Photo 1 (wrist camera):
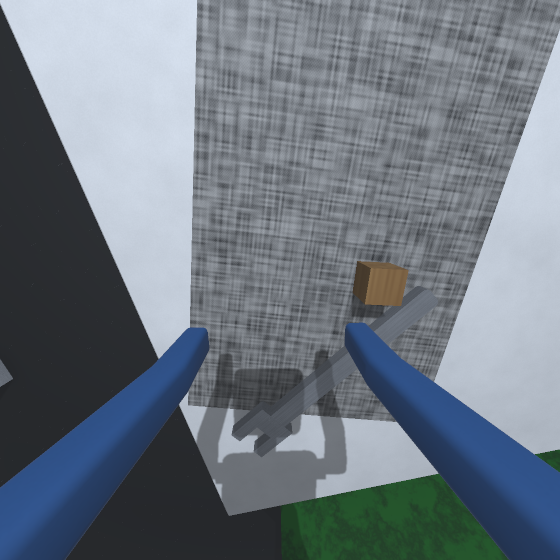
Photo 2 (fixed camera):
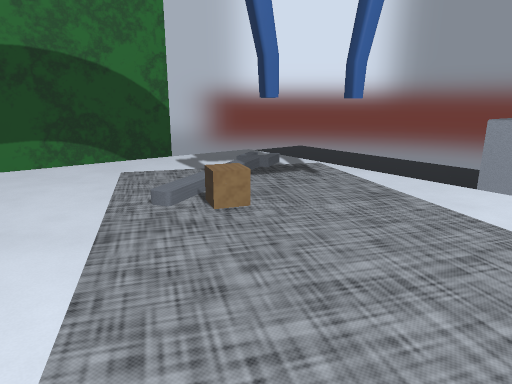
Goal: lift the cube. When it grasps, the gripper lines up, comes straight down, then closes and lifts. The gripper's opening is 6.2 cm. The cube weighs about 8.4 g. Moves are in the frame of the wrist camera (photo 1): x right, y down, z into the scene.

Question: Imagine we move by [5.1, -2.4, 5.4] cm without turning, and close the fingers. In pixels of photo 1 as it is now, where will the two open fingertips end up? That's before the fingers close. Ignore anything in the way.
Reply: [306, 285] and [395, 282]

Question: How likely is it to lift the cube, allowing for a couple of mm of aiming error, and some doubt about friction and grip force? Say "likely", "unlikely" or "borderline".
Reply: borderline

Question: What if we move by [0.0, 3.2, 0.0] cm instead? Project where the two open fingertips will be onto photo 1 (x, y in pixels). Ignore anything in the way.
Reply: [208, 410] and [344, 405]

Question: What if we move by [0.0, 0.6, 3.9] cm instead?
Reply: [228, 332] and [326, 329]
